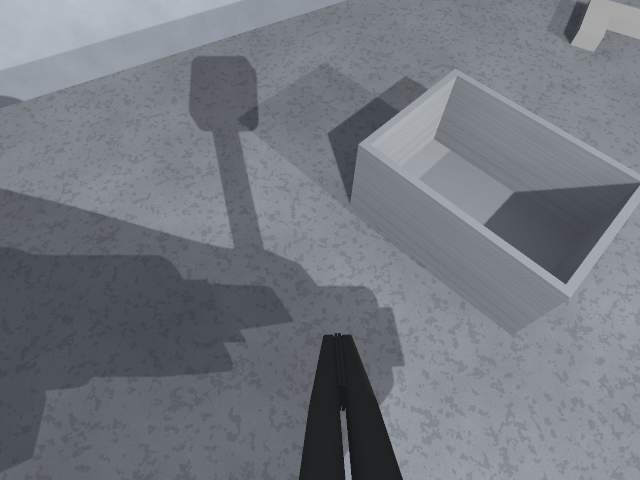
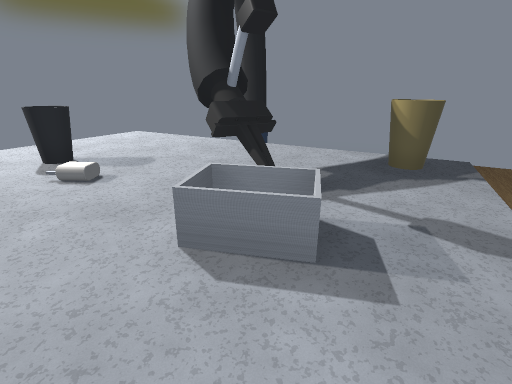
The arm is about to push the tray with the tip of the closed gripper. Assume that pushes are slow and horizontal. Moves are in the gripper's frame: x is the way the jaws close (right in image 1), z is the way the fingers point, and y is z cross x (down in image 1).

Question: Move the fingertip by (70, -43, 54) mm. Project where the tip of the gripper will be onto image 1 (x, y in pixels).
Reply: (466, 212)

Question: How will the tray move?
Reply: It slides along with almost no turn.
